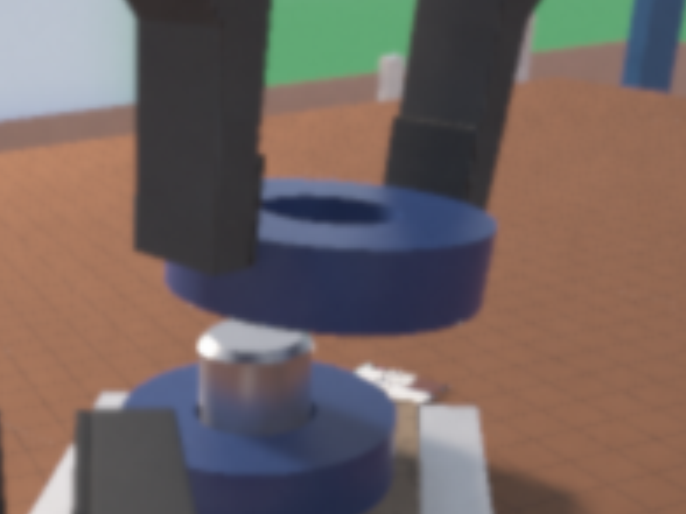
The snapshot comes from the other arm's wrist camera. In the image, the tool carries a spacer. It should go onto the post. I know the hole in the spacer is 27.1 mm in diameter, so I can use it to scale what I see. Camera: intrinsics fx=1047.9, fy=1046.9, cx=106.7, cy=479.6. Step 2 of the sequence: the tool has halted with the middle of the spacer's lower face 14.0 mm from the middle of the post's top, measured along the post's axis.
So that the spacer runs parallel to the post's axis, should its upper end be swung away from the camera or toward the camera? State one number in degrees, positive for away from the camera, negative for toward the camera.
-3
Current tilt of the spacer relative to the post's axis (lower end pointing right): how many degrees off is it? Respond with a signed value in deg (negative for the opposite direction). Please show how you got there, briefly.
Lower end at (319, 287)
10 mm back along its center line: (325, 236)
If it were straight, that would be at (321, 237)
The difference has a component of 4.9 px right
At about 5.29 px/mm, that's 4.9 / 5.29 = 0.9 mm
Its upper end leans asin(0.9 / 10) = 5° that way, so its lower end points left
Final answer: -5
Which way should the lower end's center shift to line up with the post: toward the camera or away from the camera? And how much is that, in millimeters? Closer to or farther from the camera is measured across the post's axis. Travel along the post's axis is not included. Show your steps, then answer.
Lower end at (319, 287), post at (255, 333)
Gap along the axis ≈ 14.0 mm
Pushed straight on, it lands at (317, 353)
Its miss has a component of 20.4 px toward the camera
Scale that way ≈ 1.77 px/mm
Offset = 20.4 / 1.77 = 11.5 mm
Final answer: 11.5 mm away
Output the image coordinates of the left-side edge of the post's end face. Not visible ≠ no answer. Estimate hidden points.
(208, 333)
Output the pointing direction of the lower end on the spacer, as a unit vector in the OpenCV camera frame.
[-0.03, 0.89, 0.45]
